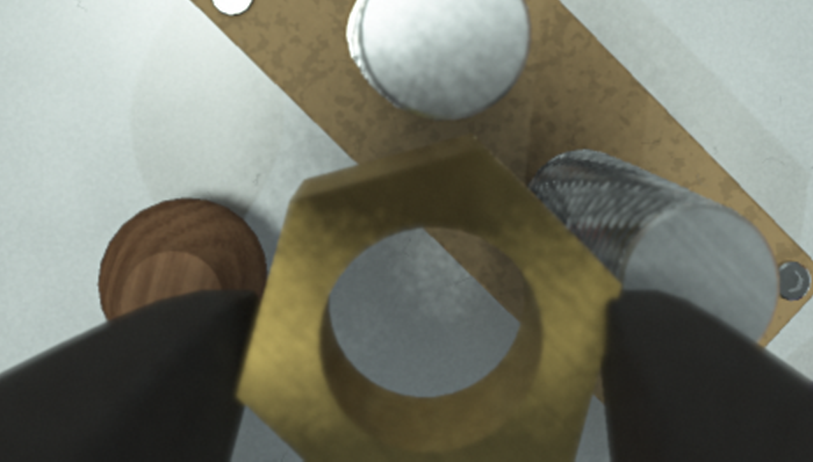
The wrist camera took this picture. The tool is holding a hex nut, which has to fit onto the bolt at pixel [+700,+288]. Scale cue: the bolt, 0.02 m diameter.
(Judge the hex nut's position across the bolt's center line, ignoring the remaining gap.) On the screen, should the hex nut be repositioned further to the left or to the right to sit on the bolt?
It should be repositioned further to the right.
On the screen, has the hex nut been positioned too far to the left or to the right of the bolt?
It has been positioned too far to the left.
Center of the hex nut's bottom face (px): (427, 299)
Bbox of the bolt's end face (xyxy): [623, 209, 776, 368]
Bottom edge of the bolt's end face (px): (700, 368)
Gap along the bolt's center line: 2.5 mm
